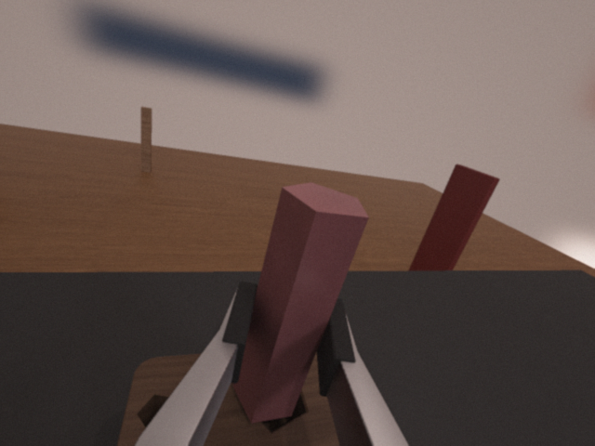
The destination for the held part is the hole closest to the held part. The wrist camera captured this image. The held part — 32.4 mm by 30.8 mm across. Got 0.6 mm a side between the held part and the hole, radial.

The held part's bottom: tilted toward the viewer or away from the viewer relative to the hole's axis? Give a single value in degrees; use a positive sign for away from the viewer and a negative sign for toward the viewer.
0

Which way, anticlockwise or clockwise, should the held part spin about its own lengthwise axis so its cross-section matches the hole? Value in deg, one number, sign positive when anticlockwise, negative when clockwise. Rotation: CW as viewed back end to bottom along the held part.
16

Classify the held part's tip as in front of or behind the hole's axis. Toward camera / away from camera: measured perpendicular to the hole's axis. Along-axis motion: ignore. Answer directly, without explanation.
In front

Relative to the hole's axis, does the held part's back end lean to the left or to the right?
Right

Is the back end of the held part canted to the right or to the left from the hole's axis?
Right

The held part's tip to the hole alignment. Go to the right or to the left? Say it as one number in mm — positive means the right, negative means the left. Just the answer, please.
5.4

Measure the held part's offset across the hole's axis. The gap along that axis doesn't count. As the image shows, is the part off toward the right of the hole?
No

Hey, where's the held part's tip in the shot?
(265, 392)

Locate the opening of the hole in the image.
(275, 395)

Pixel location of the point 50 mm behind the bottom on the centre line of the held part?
(288, 319)

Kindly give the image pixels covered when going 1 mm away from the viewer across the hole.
1.8

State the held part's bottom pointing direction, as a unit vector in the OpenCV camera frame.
[-0.25, 0.88, 0.40]

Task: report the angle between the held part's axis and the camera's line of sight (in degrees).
36°

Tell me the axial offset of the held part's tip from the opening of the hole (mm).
3.9 mm

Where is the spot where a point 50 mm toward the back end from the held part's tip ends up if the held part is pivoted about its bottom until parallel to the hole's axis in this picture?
(284, 318)

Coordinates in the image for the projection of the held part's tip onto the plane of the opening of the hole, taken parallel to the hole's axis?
(264, 397)

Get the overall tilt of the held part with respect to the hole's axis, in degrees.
2°
